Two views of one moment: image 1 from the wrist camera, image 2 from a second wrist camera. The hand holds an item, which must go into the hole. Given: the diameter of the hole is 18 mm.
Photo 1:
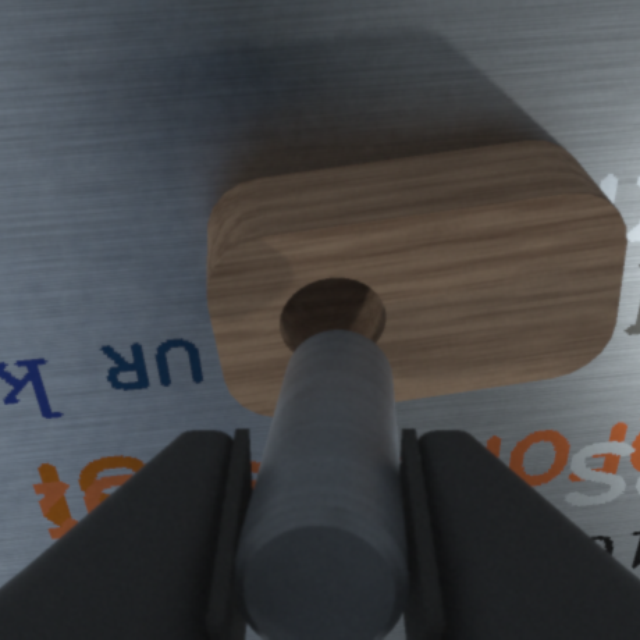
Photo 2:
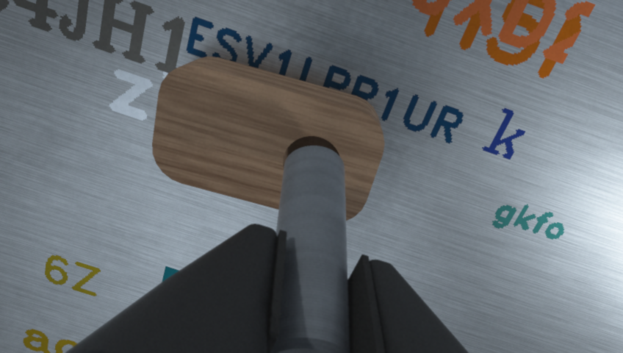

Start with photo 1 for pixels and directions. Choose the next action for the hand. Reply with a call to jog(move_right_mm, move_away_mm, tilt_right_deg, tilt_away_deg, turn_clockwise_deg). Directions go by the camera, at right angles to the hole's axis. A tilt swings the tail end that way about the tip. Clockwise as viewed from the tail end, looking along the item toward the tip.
jog(0.8, -3.5, 6, 21, 0)
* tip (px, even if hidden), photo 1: (339, 378)
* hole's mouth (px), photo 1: (333, 322)
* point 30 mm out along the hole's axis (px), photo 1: (358, 451)
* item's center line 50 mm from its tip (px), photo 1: (322, 554)
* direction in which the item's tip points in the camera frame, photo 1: [0.05, -0.27, 0.96]
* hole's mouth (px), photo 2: (311, 164)
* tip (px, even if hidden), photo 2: (314, 165)
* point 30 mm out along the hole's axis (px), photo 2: (303, 207)
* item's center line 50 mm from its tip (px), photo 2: (306, 333)
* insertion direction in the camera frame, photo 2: [0.07, -0.38, 0.92]
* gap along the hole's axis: 10 mm
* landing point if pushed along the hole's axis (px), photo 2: (316, 153)
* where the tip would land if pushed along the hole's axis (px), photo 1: (331, 339)
